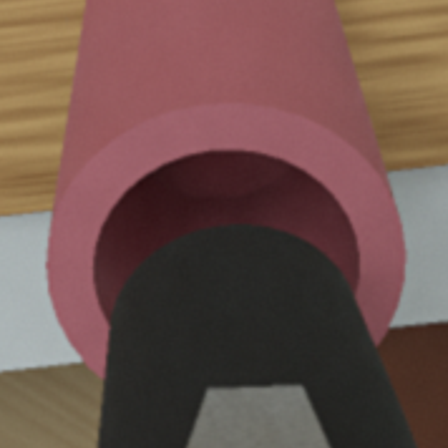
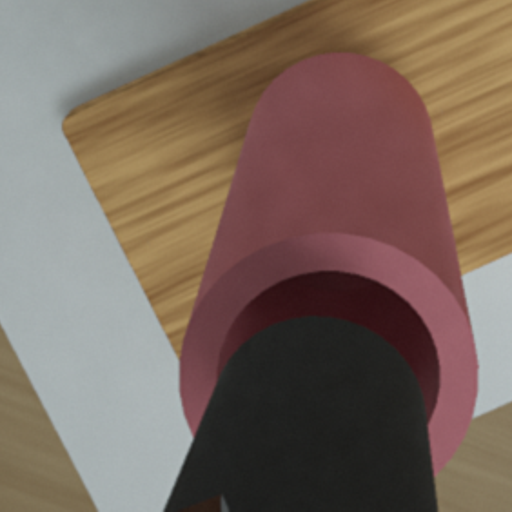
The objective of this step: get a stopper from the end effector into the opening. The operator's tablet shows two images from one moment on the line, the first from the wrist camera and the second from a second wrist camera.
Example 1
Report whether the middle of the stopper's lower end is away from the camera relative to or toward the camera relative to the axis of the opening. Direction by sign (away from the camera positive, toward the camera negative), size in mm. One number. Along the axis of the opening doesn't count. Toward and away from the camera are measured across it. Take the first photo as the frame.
1.5

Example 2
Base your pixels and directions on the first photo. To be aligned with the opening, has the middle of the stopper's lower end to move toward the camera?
yes
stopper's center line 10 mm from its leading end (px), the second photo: [309, 482]
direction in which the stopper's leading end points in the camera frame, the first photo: [-0.08, -0.56, 0.83]
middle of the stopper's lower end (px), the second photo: [318, 419]
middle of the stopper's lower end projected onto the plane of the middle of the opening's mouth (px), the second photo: [321, 367]
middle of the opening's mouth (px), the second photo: [328, 377]
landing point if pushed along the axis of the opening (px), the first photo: [231, 285]
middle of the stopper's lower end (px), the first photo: [234, 335]

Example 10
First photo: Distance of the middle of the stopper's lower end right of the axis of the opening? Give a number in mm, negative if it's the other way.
0.3
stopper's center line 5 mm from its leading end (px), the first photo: [238, 364]
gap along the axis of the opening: 9.8 mm
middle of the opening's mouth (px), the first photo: [226, 273]

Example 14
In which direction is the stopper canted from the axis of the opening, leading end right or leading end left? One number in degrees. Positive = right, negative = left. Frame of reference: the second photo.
2.7

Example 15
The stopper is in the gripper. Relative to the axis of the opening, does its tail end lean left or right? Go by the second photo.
left
